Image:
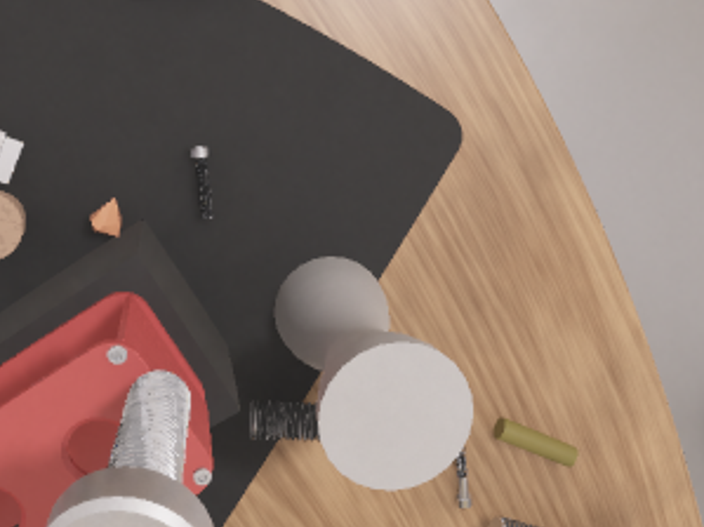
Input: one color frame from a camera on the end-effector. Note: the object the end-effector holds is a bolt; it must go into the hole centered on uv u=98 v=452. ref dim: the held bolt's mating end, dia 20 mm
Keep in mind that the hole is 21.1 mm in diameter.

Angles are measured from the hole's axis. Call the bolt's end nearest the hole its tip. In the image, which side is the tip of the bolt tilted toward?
Right

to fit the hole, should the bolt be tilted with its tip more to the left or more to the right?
left

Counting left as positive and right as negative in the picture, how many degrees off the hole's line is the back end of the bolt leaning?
4°

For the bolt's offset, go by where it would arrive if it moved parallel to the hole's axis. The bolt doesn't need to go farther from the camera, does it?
Yes, it does.

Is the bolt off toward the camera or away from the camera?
toward the camera

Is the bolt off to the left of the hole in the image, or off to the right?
It's off to the right.

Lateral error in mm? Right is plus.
17.5 mm

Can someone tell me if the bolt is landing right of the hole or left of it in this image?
It's landing right of it.
